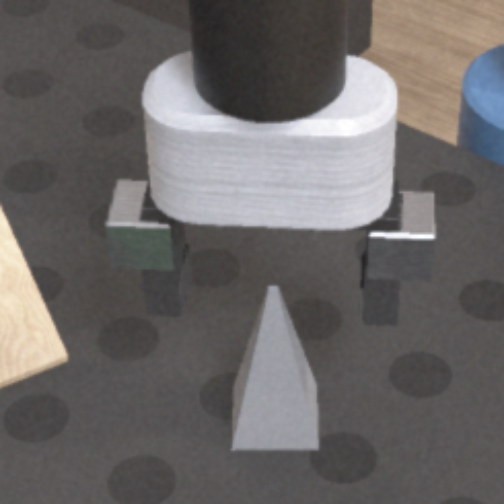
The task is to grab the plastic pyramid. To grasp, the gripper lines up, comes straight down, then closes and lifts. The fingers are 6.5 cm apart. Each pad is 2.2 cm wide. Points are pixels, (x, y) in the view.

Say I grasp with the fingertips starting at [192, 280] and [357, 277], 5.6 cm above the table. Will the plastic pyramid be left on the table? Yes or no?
Yes
